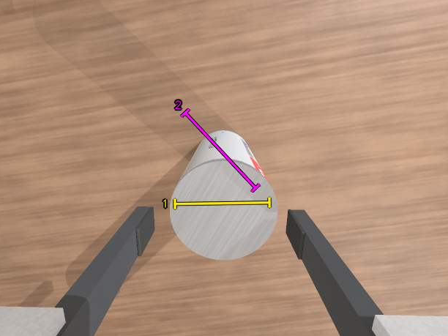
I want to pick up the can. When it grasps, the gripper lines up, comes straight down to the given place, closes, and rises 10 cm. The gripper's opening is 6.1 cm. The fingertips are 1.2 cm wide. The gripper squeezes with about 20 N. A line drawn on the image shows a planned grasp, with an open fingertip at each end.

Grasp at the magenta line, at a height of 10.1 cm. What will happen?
A finger hits the can on the way in.
